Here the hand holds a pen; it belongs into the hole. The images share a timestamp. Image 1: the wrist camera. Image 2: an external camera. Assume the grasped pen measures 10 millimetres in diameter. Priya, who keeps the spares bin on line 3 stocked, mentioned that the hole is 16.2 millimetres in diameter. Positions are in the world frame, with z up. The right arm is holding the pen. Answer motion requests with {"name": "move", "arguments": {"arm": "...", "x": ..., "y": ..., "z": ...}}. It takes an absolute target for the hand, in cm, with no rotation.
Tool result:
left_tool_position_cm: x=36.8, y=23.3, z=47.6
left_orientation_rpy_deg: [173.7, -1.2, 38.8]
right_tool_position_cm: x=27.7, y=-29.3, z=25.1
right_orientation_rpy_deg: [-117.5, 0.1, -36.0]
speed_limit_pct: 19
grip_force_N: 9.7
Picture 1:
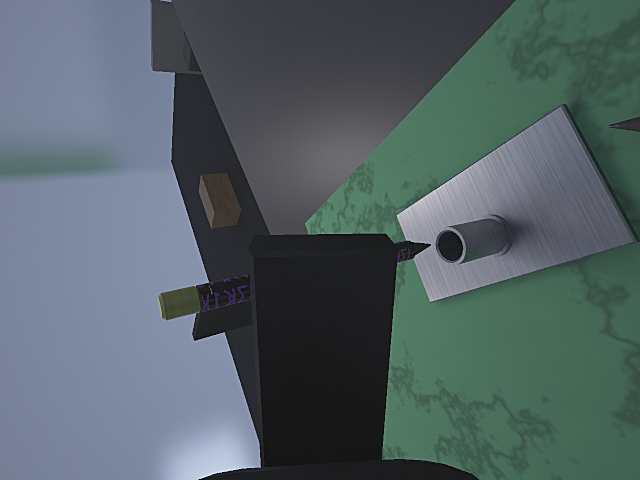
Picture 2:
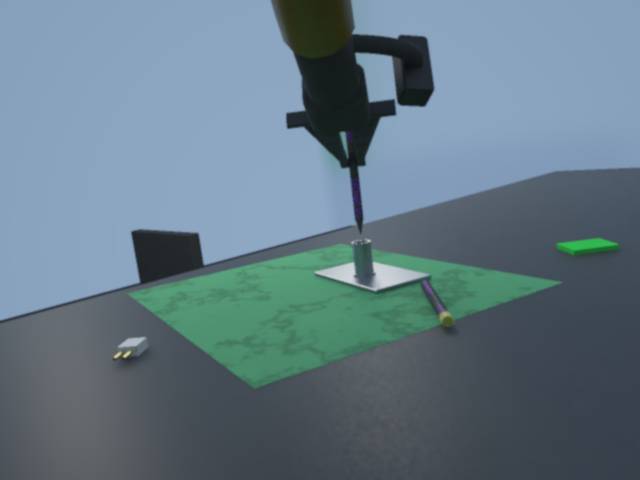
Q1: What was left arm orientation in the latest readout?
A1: [173.7, -1.2, 38.8]

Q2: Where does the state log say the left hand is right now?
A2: x=36.8, y=23.3, z=47.6

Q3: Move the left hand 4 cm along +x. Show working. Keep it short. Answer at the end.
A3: Now at x=36.8, y=23.3, z=47.6
Move by x=4.0, y=0.0, z=0.0
x: 36.8 + 4.0 = 40.8
y: 23.3 + 0.0 = 23.3
z: 47.6 + 0.0 = 47.6
Answer: {"name": "move", "arguments": {"arm": "left", "x": 40.8, "y": 23.3, "z": 47.6}}
